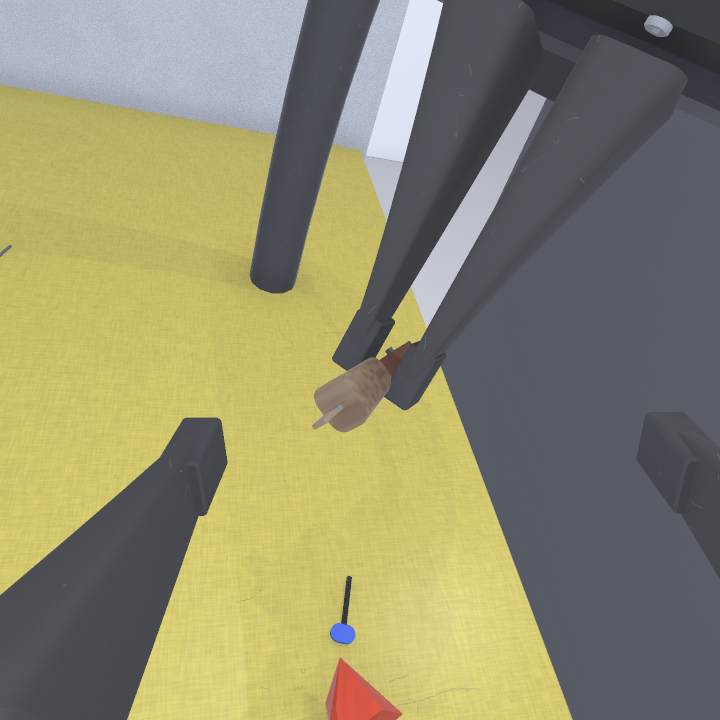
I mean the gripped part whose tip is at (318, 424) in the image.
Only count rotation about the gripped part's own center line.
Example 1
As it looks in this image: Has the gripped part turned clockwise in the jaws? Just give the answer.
Yes
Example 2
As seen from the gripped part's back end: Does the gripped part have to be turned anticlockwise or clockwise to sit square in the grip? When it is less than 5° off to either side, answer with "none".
Clockwise
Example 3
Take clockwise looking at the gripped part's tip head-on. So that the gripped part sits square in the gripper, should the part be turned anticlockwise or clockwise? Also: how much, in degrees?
Anticlockwise, 27°
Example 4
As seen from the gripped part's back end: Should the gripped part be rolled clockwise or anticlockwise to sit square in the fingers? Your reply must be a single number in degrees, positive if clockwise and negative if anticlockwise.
27
